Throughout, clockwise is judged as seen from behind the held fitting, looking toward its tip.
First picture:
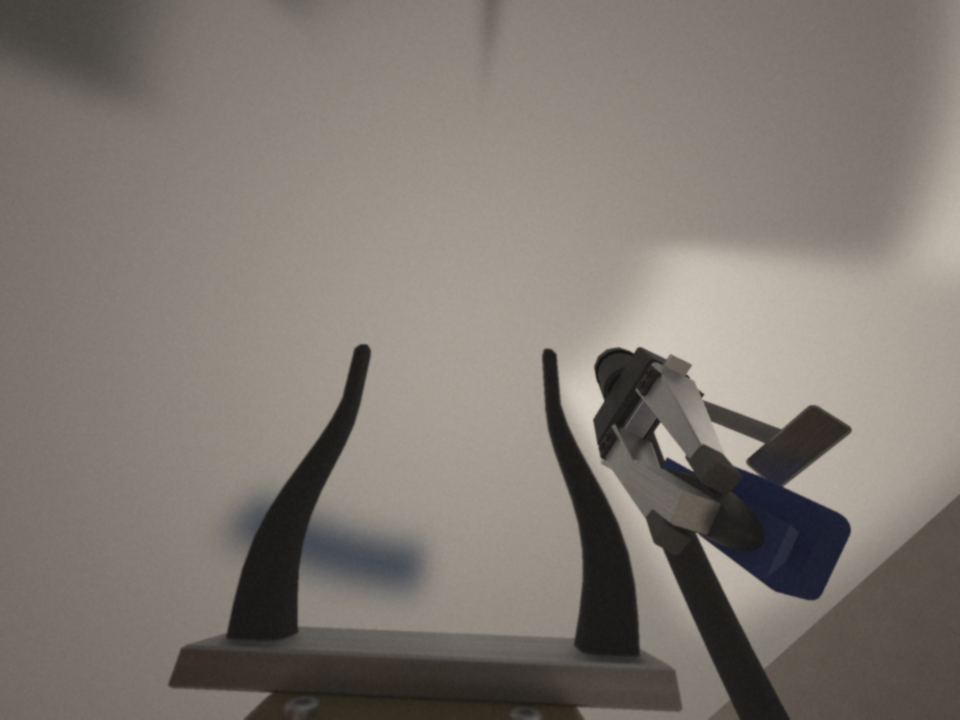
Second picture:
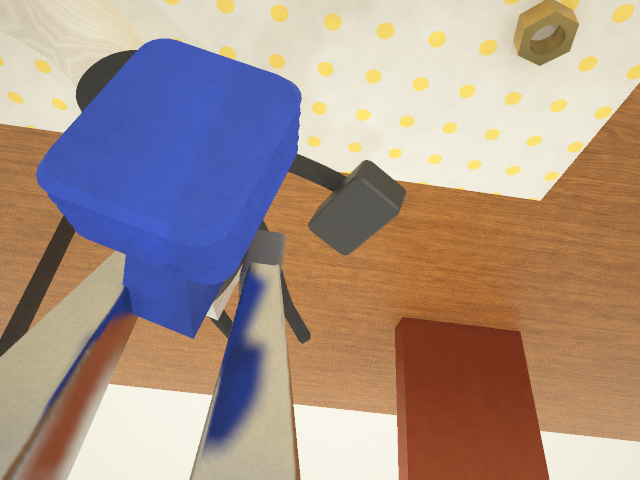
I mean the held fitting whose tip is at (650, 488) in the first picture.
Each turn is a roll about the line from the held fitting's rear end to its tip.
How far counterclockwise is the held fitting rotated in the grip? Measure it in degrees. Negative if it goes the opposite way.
-15.0
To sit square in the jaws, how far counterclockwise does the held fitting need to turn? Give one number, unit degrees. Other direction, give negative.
+15.0
